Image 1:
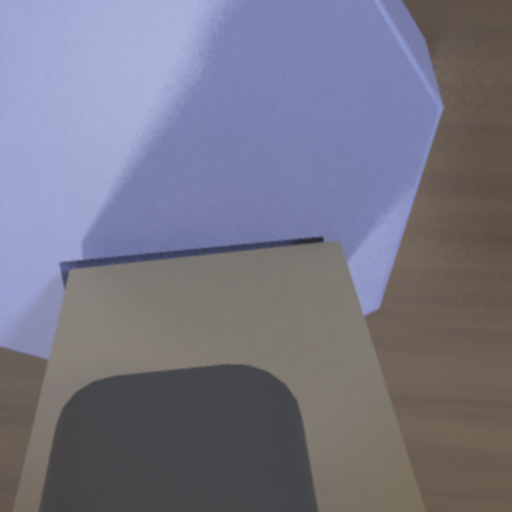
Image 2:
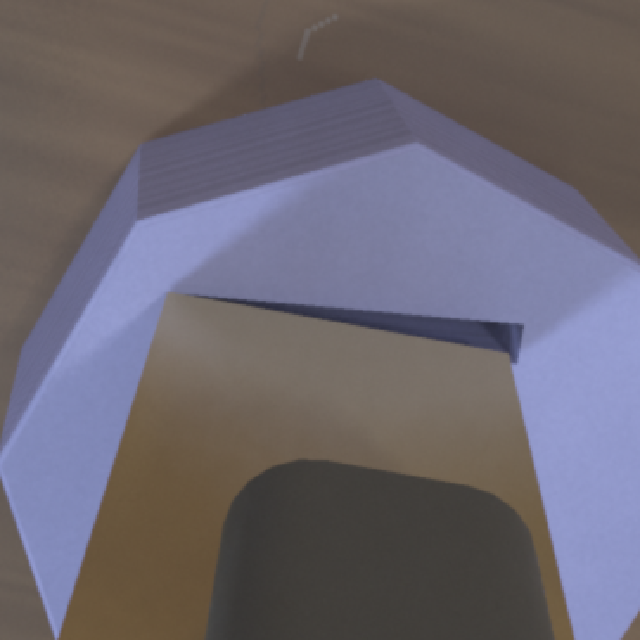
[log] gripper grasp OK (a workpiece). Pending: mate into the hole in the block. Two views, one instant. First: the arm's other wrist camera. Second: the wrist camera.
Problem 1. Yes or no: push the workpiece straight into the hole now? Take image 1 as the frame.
No. Swing the workpiece's back end 6 deg left and 5 deg farther from the camera, pivoting on its tip. Roll it 3 deg counterclockwise, as seen from its back end. Shift the workpiece 2.2 mm left and 1.2 mm farther from the camera. Then guide it straight in.
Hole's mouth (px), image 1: (191, 264)
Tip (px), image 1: (206, 269)
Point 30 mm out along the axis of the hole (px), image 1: (161, 389)
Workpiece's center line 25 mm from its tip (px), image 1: (209, 361)
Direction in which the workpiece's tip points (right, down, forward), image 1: [0.00, -0.22, 0.98]
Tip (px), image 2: (335, 340)
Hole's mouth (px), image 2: (355, 330)
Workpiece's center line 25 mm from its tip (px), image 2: (331, 457)
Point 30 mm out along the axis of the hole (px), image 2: (397, 461)
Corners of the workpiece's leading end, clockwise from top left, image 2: (167, 290), (508, 352), (499, 389), (161, 328)
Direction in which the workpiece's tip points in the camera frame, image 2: [0.00, -0.22, 0.98]
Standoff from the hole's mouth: 2.5 mm
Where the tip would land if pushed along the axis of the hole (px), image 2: (332, 331)
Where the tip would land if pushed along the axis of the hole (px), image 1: (208, 260)

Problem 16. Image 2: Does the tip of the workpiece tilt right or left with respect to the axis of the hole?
Right

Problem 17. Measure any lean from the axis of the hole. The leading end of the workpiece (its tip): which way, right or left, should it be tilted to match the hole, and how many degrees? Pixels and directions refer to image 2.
Left, 7°
